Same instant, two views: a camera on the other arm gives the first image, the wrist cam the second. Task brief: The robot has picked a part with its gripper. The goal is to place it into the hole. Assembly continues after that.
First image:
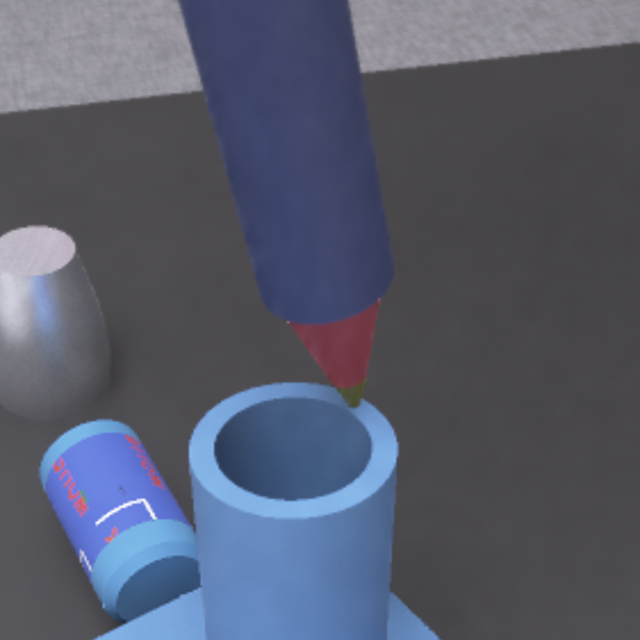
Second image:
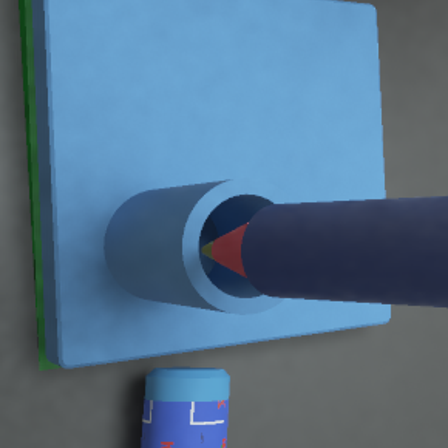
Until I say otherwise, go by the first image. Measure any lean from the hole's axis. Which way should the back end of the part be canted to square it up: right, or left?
It should be canted right.

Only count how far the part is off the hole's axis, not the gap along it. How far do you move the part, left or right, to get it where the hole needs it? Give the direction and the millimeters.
9 mm left

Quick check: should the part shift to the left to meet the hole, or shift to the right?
It should shift to the left.

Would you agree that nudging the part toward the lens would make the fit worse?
No

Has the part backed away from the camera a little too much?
Yes

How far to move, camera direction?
7 mm toward the camera.

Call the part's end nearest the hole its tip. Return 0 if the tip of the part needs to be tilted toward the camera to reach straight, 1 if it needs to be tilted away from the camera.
0

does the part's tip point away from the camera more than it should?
yes
